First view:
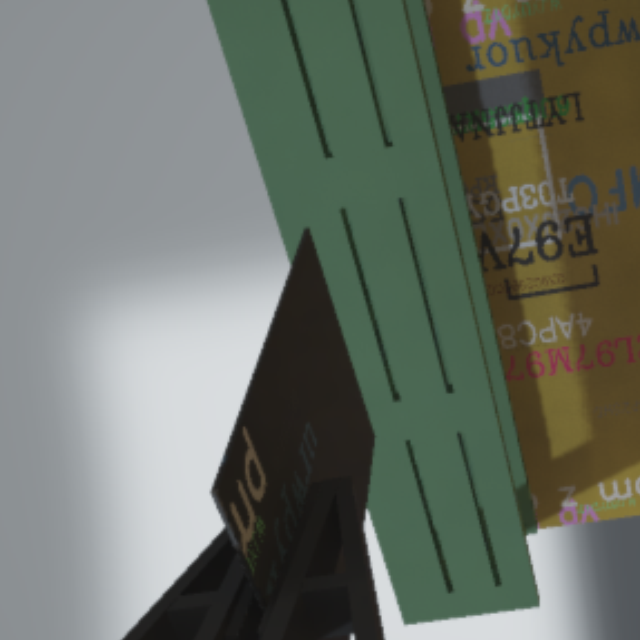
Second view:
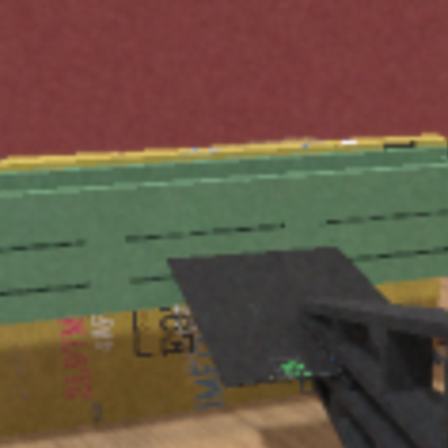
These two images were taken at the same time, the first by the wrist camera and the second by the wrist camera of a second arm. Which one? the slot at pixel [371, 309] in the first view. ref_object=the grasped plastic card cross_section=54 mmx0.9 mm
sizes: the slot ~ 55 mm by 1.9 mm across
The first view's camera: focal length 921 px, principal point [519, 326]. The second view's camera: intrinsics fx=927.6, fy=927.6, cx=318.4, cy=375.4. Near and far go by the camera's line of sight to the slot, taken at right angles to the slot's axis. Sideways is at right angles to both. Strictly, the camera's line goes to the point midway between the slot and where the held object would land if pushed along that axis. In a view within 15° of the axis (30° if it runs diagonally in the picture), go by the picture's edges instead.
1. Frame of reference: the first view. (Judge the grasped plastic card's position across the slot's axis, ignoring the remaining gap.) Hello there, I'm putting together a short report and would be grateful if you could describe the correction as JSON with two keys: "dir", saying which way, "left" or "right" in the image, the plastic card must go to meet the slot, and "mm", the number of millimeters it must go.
{"dir": "right", "mm": 4}
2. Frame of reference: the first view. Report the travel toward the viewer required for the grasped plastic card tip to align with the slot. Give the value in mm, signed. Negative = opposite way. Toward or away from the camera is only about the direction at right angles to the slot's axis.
-6
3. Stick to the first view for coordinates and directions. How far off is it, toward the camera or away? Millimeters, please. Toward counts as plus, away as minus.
+6 mm
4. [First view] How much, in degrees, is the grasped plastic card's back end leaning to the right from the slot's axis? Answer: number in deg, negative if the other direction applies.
5
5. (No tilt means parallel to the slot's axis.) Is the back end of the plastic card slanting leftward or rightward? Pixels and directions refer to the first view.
It slants rightward.
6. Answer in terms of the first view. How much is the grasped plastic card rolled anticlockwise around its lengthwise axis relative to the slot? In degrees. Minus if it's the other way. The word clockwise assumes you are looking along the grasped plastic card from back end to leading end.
0
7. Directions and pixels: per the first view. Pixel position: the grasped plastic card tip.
[342, 338]
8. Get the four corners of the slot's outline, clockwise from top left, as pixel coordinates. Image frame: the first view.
[339, 210], [347, 208], [400, 399], [393, 400]
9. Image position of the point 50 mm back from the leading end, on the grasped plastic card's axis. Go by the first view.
[312, 480]
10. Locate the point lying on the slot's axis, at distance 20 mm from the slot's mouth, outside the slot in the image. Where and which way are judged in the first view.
[359, 346]
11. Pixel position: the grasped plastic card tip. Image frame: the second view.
[253, 253]
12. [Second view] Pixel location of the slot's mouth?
[207, 232]
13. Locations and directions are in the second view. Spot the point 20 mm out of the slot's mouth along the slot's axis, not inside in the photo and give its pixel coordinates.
[222, 247]
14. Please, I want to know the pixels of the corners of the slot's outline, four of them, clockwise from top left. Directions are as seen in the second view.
[126, 236], [283, 223], [283, 228], [126, 241]
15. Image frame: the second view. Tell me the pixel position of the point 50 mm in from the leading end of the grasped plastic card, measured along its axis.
[297, 314]
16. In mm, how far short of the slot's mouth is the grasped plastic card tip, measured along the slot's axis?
30 mm
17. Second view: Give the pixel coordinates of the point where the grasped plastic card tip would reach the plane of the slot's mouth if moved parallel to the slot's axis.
[228, 230]
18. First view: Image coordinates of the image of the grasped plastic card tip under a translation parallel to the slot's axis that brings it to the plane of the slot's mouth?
[363, 283]
